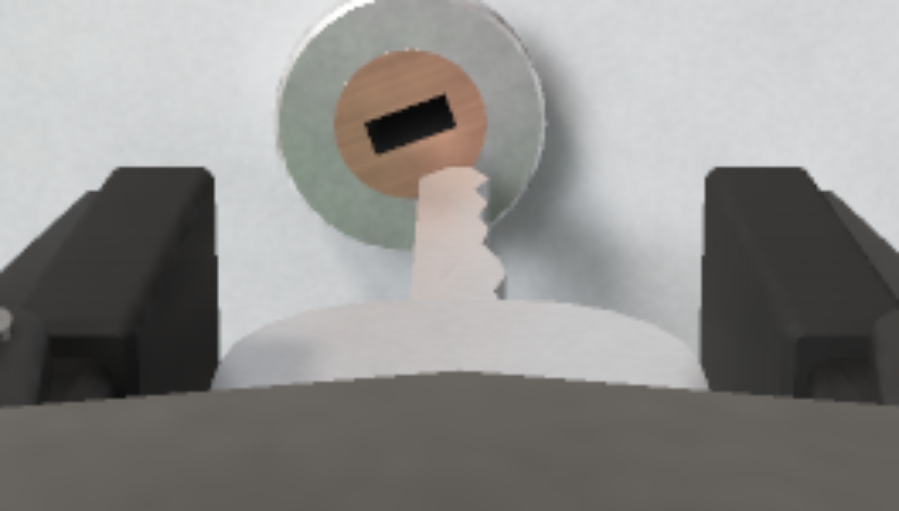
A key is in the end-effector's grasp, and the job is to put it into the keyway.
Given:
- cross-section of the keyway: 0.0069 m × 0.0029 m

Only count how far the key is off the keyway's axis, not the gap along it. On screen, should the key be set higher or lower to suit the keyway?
higher
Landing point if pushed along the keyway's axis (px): [458, 177]
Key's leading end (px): [459, 181]
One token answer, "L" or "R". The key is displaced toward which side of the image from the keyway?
R
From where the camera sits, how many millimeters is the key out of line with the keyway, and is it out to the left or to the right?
3.9 mm, to the right
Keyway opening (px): [410, 124]
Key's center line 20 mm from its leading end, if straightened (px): [474, 258]
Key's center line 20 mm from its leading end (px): [459, 263]
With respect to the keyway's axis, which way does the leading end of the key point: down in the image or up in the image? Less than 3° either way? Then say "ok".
ok
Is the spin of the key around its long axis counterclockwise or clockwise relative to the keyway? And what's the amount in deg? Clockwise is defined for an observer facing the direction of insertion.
19° clockwise
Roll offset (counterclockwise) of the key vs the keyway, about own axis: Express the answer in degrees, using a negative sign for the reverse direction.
-19
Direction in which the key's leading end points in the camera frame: [0.00, -0.22, 0.98]
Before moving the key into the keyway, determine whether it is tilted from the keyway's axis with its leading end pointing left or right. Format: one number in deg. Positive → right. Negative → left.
+3
